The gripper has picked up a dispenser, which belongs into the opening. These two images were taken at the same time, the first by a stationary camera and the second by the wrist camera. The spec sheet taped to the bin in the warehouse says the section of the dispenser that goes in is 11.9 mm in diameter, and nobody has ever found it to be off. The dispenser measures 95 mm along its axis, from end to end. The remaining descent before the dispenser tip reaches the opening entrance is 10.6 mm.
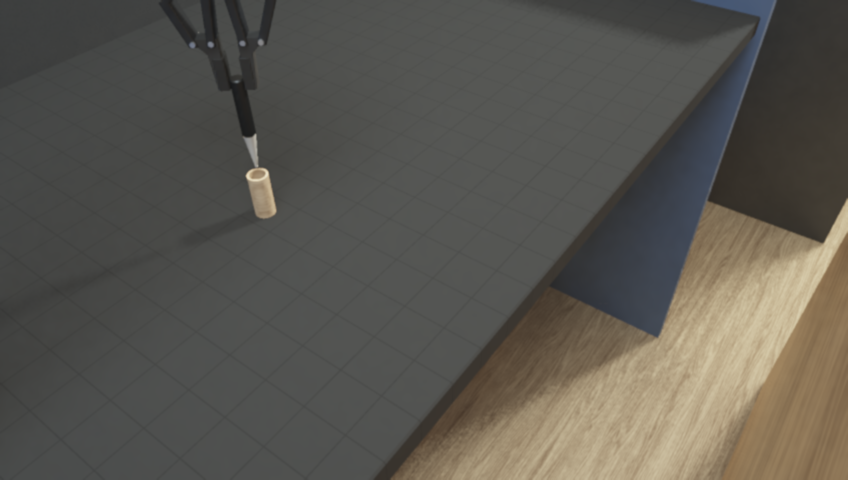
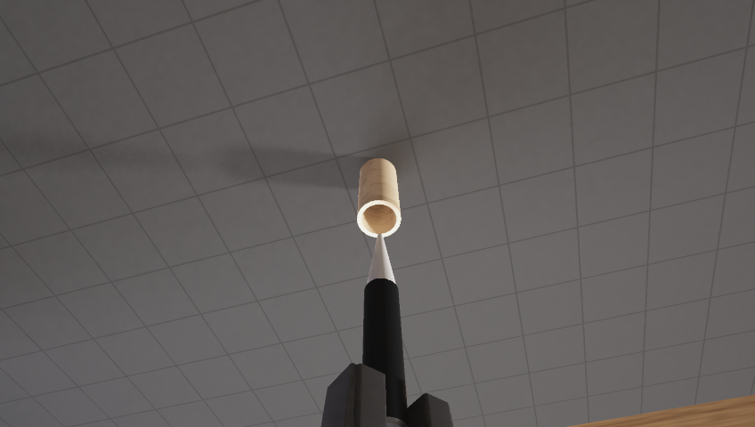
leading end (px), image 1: (256, 166)
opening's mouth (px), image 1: (257, 174)
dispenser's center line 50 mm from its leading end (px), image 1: (246, 122)
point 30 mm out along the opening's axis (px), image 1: (251, 149)
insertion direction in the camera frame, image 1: [0.02, 0.74, 0.68]
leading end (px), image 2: (379, 235)
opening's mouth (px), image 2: (379, 219)
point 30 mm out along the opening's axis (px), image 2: (380, 257)
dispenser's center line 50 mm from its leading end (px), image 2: (381, 314)
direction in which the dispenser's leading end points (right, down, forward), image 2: [-0.01, -0.52, 0.86]
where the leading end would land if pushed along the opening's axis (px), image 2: (379, 223)
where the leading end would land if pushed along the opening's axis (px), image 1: (258, 175)
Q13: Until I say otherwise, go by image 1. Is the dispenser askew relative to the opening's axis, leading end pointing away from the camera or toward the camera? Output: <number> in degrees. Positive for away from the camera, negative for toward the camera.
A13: 0
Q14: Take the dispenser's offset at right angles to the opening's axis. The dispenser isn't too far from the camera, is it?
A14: No, it isn't.
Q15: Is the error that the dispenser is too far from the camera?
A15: No
